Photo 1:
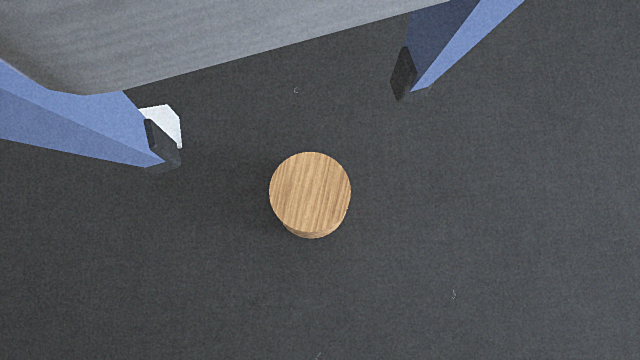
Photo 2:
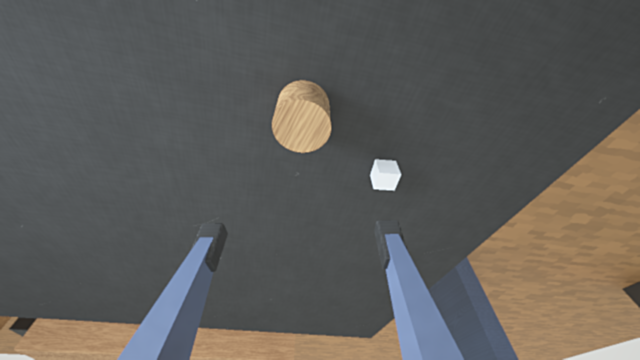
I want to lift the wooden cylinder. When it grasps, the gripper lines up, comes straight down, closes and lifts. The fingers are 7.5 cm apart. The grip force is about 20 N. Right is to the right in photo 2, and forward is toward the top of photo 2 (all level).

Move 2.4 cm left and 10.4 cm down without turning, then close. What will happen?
A finger hits the wooden cylinder on the way in.
